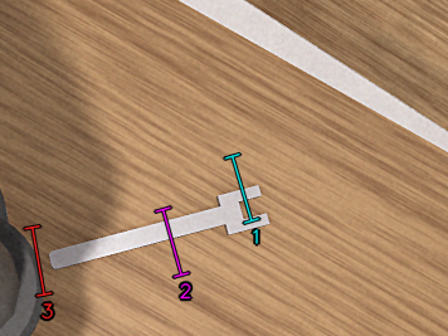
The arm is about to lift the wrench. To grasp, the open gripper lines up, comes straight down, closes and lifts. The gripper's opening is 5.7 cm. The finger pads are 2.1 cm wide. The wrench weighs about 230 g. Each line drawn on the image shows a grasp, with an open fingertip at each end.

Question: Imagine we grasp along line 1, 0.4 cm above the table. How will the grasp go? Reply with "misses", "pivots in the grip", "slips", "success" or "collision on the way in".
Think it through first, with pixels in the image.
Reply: Open fingertips: (232, 156) and (251, 220)
Way in: a finger hits the wrench at (267, 224).
Answer: collision on the way in
